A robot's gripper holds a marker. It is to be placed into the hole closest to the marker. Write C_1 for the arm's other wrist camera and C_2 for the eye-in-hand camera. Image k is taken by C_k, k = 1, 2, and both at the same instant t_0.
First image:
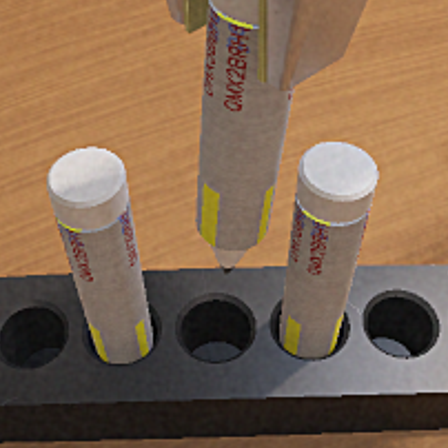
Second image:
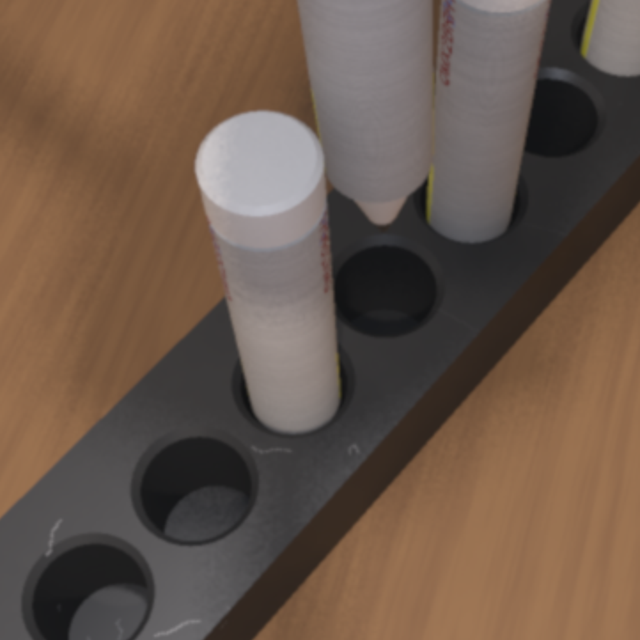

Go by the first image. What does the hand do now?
Tilt the marker's rear end 4° to the left, pivoting on its lower end. Move the marker 3 mm to the left and 2 mm nearer to the camera. Then guide it straight in.
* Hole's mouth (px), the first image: (215, 327)
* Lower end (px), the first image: (226, 271)
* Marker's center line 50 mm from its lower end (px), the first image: (240, 151)
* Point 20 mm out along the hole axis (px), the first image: (214, 292)
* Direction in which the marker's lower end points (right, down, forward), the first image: [-0.09, 0.41, 0.91]
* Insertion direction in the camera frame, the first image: [-0.03, 0.42, 0.91]
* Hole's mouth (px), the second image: (385, 285)
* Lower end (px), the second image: (383, 227)
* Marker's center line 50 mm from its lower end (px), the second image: (369, 50)
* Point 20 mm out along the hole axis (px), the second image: (385, 232)
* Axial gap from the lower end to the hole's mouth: 28 mm
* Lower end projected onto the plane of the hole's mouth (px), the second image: (382, 301)
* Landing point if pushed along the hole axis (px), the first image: (226, 320)
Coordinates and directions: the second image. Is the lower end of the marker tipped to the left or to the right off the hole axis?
Right
